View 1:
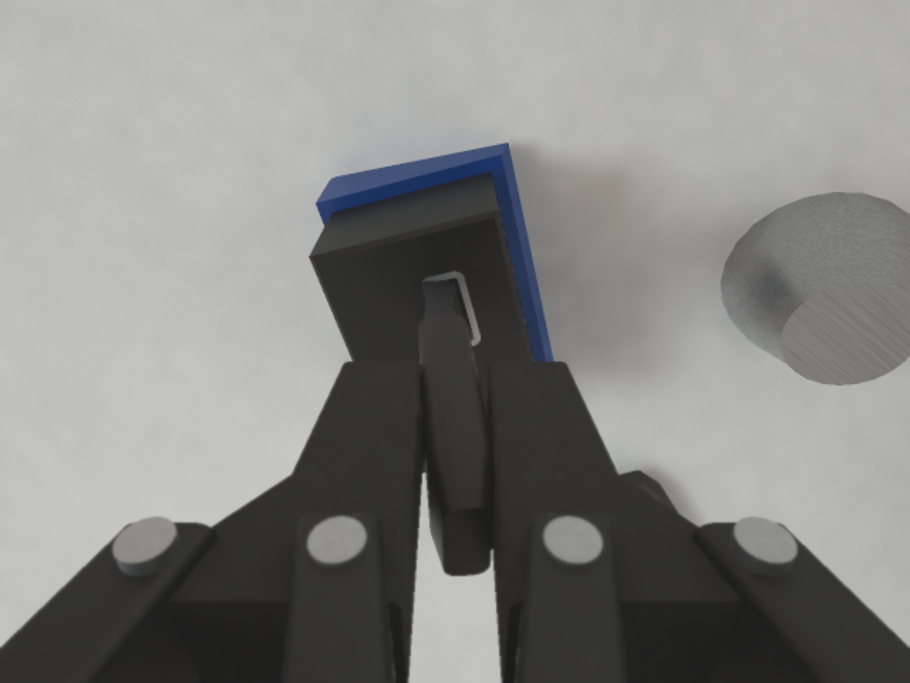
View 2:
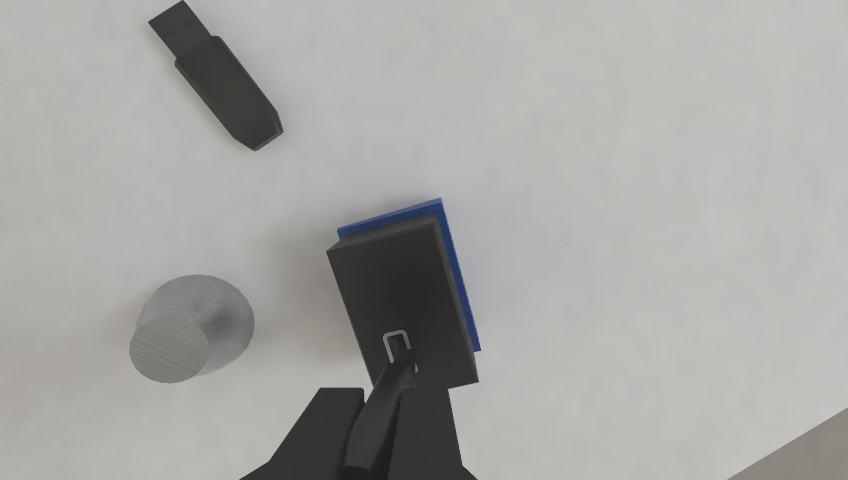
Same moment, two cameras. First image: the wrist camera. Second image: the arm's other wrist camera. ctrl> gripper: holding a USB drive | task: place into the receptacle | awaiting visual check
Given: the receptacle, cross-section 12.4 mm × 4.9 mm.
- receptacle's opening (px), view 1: (452, 312)
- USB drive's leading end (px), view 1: (436, 312)
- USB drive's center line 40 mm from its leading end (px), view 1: (463, 516)
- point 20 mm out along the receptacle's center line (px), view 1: (451, 380)
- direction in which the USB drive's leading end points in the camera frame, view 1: [-0.10, -0.59, 0.80]
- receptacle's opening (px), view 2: (400, 353)
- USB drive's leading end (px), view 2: (407, 368)
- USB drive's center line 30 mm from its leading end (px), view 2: (379, 441)
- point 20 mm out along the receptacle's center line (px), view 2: (390, 397)
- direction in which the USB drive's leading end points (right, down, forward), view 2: [0.13, -0.14, 0.98]
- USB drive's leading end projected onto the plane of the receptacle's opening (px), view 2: (409, 360)
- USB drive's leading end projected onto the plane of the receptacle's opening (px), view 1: (437, 300)

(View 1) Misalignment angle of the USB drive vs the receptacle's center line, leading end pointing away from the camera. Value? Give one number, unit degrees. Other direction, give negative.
-5

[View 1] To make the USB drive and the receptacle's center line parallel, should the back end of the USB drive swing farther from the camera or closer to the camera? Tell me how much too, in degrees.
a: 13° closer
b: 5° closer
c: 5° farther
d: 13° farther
b

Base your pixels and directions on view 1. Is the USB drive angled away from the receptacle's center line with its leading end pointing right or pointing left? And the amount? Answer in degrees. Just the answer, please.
left, 6°

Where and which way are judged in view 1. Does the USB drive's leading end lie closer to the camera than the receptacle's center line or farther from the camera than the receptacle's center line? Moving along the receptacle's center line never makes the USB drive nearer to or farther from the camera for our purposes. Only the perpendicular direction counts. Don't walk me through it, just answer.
closer

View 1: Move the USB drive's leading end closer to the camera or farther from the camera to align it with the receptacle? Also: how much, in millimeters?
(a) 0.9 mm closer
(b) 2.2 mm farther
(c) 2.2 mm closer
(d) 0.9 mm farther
b

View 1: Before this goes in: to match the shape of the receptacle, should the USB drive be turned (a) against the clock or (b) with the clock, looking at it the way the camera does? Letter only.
a

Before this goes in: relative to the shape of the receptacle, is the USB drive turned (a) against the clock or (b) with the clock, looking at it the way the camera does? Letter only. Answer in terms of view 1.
b
